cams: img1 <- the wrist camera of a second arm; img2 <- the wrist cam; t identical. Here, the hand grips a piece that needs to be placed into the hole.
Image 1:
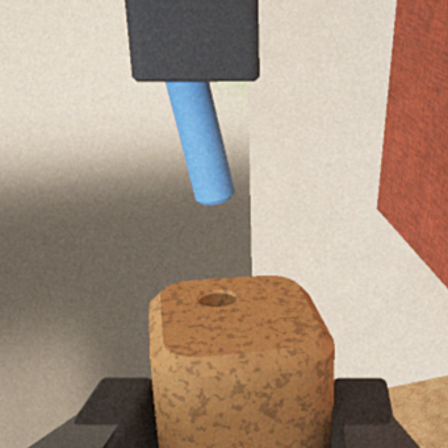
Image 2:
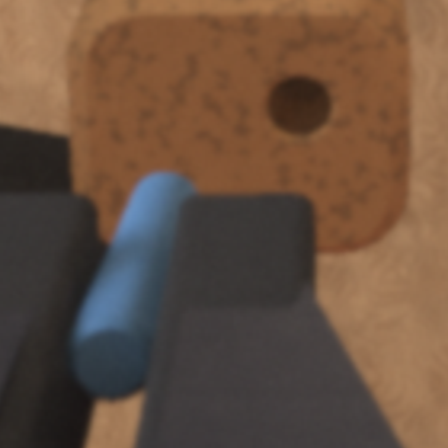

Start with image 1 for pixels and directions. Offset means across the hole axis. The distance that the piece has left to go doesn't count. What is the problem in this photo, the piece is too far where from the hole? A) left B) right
B
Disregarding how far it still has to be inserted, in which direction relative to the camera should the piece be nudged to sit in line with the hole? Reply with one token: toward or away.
away
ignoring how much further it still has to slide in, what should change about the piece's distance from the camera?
make it farther
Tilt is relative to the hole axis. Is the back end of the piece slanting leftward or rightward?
It slants leftward.
